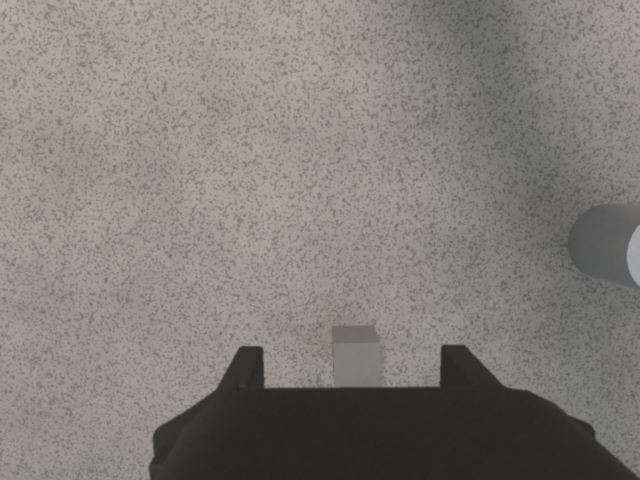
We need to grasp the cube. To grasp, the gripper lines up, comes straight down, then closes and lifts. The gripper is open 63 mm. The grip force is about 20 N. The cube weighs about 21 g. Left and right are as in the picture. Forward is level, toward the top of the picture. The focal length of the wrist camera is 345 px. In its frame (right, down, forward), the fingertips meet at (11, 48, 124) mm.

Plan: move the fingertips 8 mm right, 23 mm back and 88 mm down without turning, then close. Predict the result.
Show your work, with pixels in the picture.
Open fingertips: (301, 336) and (403, 335)
Their height above the table: 24 mm
Way in: clear.
The fingers overlap it by 5 mm from their tips.
Width at the pads: 28 mm
Once gripped, the pads press on it head-on.
Weight: about 21 g
Center of mass: (354, 354), 12 mm horizontally from the middle of where it's gripped
The pads can hold that.
Answer: It's held firmly, and lifts cleanly.
